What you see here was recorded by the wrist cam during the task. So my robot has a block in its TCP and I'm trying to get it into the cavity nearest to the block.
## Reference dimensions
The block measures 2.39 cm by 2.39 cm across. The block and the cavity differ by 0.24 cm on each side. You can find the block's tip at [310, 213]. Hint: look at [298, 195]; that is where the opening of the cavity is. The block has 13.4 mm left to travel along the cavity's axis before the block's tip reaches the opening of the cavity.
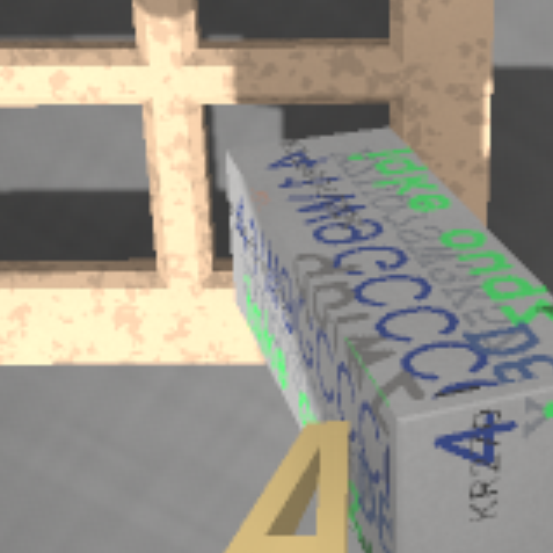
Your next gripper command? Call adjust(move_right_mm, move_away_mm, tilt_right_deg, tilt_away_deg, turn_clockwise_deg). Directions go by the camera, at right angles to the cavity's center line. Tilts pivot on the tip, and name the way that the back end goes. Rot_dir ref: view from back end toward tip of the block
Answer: adjust(-2.2, 3.6, -19, 3, 0)

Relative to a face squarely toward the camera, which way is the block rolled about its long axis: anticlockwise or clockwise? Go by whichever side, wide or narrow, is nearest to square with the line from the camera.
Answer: Clockwise

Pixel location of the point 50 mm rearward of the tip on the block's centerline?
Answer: [437, 392]

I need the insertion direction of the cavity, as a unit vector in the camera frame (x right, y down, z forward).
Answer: [-0.01, -0.44, 0.90]

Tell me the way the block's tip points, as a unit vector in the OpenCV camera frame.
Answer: [-0.34, -0.40, 0.85]

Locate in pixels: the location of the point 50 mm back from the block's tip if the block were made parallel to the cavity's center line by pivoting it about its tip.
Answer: [288, 411]

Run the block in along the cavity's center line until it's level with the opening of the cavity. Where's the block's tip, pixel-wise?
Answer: [314, 175]
